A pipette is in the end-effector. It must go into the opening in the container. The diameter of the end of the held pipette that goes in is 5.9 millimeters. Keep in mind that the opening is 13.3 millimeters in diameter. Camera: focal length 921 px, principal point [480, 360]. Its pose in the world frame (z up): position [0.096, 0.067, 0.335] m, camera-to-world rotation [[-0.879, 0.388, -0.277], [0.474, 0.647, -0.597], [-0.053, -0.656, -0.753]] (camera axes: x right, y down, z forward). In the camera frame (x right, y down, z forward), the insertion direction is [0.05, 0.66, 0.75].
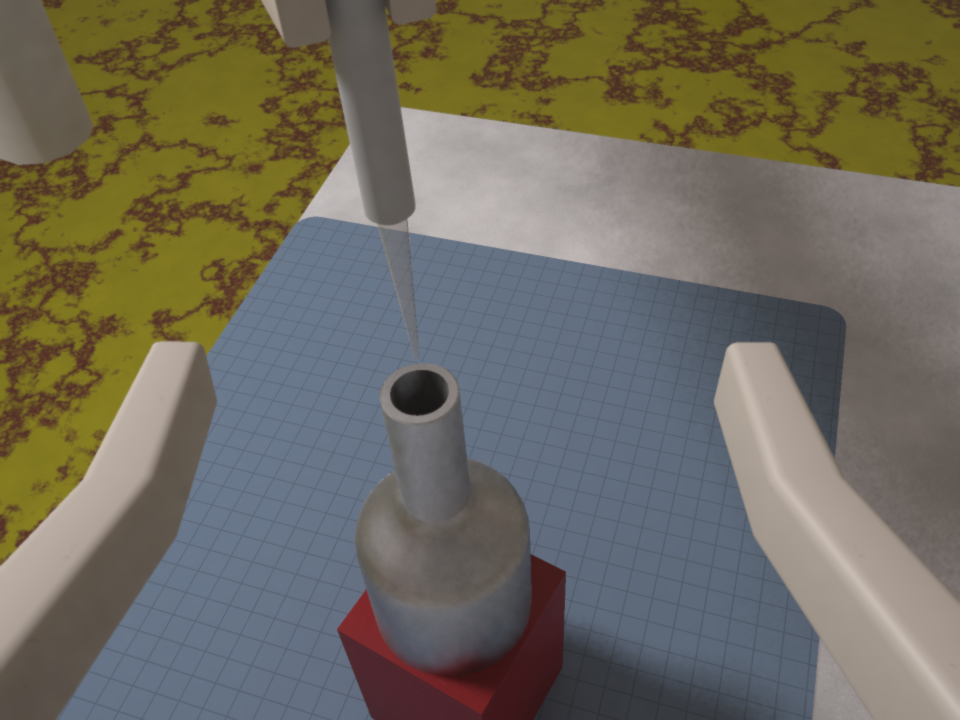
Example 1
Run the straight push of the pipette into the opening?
Yes. It's lined up and straight, so slide it straight in.

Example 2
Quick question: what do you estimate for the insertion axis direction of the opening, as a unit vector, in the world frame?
[0.00, 0.00, -1.00]

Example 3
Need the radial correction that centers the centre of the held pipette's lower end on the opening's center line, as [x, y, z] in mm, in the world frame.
[0.9, 0.5, 0.0]

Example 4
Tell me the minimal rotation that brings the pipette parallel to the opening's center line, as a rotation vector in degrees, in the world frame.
[-1, 0, 0]

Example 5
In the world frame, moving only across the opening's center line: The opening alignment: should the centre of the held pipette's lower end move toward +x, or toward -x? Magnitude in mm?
+x, 1 mm
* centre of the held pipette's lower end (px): [416, 356]
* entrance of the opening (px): [419, 392]
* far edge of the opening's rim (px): [415, 370]
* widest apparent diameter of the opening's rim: 59 px
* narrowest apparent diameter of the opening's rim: 45 px
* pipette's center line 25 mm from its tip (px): [401, 271]
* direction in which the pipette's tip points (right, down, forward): [0.07, 0.67, 0.74]
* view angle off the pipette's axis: 43°
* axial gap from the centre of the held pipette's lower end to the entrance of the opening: 11 mm
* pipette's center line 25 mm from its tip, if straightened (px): [403, 272]
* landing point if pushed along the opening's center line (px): [422, 389]
